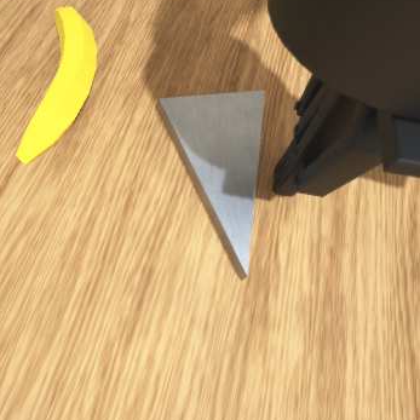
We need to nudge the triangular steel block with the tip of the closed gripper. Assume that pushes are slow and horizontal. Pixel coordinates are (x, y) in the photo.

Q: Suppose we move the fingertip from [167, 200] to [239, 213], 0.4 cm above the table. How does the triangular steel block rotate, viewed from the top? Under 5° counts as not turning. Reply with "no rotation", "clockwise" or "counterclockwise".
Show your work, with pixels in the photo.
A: In the photo, it goes mostly right.
The center of mass is at [219, 150].
The push's line passes below the center of mass.
Pushing right, below the center of mass, turns it counterclockwise.
Answer: counterclockwise
